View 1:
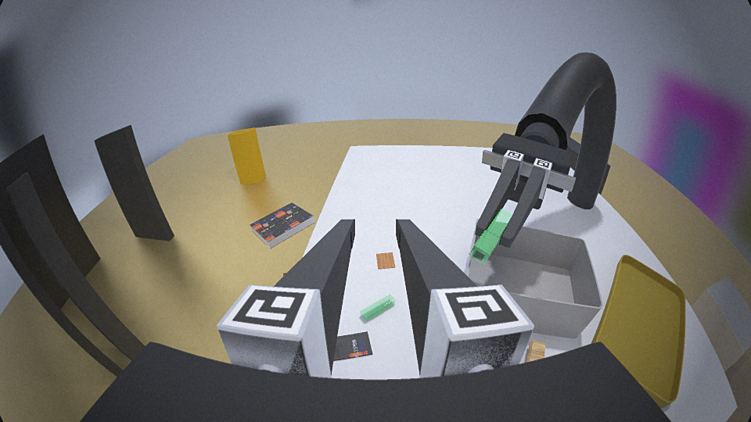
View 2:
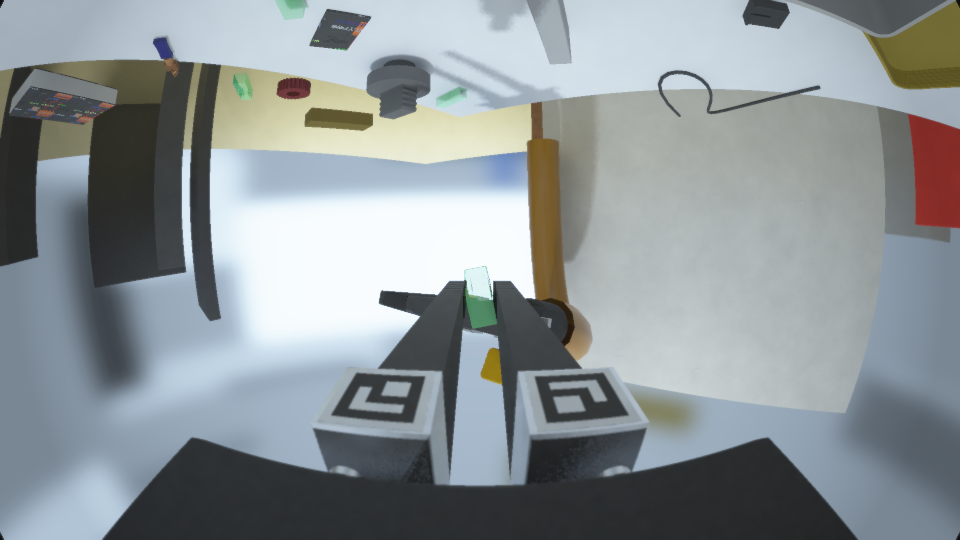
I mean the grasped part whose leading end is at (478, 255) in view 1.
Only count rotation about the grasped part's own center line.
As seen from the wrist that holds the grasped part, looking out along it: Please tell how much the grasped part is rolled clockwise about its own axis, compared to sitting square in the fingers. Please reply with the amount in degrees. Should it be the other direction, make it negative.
-11
